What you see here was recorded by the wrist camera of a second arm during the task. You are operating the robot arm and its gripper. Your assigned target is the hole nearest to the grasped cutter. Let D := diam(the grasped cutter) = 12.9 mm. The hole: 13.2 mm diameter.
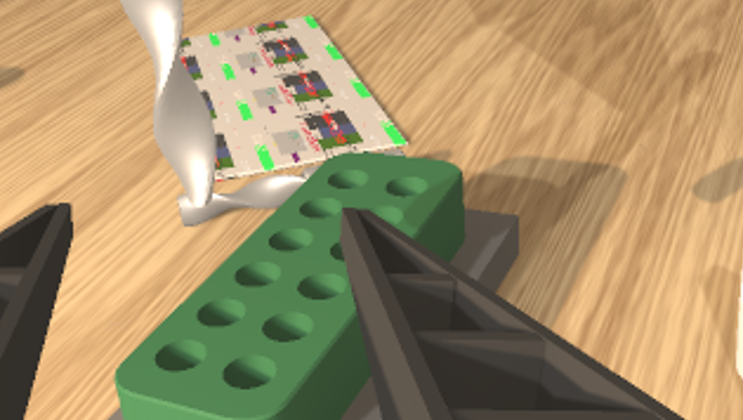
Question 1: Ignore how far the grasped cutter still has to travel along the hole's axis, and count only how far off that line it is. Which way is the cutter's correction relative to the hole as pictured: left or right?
Right

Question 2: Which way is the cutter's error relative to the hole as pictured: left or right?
Left

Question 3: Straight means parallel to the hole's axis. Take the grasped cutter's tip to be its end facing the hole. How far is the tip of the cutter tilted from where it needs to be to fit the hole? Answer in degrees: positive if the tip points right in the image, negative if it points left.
+3°

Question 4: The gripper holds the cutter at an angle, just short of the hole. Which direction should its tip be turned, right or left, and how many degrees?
Left, 3 degrees

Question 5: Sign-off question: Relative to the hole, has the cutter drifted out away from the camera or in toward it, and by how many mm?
Out away from the camera, 2 mm

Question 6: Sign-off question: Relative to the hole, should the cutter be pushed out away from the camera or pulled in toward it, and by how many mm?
In toward the camera, 2 mm

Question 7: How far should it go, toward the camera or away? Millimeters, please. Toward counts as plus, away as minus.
+2 mm
